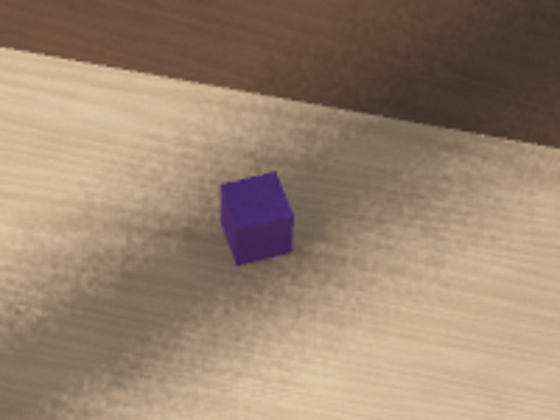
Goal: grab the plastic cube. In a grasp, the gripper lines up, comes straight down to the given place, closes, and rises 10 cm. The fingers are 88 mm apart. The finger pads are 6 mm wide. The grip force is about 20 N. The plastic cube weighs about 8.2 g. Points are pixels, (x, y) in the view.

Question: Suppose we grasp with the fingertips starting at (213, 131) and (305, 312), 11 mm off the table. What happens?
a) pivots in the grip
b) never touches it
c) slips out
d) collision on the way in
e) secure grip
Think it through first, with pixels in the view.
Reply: Way in: clear.
The fingers overlap it by 9 mm from their tips.
Width at the pads: 20 mm
Once gripped, the pads press on it head-on.
Weight: about 8.2 g
Center of mass: (256, 219), 0 mm horizontally from the middle of where it's gripped
The pads can hold that.
Answer: e
